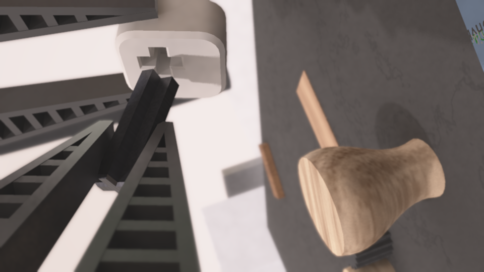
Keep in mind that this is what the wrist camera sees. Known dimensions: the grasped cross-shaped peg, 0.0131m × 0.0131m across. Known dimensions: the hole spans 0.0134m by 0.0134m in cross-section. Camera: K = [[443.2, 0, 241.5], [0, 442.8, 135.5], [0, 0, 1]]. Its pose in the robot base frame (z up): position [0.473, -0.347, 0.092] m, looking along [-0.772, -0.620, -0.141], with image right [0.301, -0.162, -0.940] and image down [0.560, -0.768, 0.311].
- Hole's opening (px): (161, 63)
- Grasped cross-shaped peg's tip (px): (160, 81)
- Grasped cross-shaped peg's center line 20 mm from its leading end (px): (138, 132)
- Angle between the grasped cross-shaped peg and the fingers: 38°
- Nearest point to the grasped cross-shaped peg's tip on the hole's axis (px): (159, 77)
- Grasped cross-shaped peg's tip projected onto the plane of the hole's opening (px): (162, 66)
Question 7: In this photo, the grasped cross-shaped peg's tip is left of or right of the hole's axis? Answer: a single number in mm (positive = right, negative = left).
0
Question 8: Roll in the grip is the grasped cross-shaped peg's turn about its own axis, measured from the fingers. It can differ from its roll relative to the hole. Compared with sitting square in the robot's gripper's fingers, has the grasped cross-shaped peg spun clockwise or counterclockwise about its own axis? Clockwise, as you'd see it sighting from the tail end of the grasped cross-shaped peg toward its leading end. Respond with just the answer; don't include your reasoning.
Counterclockwise
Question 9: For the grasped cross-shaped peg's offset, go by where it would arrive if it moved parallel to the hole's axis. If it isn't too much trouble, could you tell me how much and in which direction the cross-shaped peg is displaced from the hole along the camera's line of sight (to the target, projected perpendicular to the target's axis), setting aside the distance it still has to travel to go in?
2 mm away from the camera
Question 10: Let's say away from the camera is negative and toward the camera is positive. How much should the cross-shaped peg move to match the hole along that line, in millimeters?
+2 mm
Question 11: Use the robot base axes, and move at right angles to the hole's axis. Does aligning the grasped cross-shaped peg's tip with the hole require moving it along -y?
No
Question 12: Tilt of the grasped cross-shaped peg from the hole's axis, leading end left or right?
Right
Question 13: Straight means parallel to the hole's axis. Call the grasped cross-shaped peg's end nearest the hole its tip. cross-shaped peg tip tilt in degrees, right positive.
12
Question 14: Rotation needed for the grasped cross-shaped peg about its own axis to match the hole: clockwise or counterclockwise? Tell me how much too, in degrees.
26° clockwise
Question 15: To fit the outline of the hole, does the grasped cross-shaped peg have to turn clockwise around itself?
Yes
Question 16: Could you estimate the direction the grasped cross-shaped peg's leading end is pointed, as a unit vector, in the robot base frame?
[-0.80, 0.28, -0.54]
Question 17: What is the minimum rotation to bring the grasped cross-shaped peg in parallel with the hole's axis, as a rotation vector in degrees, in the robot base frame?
[4, 11, -1]
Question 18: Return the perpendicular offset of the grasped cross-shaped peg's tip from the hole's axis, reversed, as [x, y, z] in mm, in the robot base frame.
[0.6, 1.7, -0.1]
